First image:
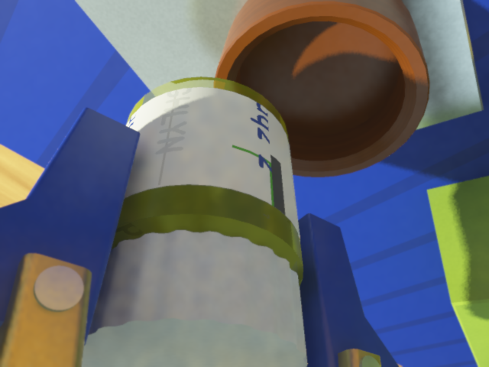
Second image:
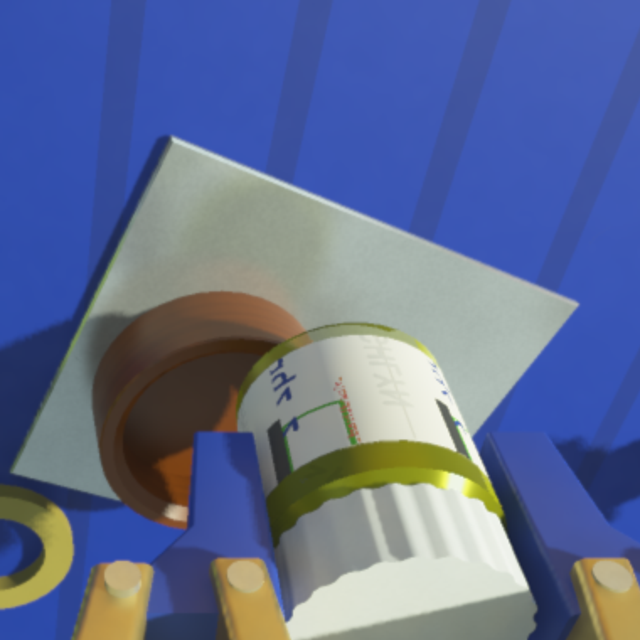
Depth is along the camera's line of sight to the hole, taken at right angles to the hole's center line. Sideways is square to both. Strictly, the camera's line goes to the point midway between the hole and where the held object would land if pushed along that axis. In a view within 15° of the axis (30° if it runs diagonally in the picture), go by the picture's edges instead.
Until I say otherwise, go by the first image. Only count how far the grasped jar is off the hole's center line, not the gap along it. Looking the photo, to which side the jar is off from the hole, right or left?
Left

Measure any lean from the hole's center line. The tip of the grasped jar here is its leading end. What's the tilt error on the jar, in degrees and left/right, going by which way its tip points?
8° left

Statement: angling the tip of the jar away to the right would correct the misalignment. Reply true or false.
true

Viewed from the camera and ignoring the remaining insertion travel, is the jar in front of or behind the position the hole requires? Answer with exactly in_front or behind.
behind

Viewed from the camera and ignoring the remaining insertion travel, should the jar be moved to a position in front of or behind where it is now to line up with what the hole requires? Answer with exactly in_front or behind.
in_front
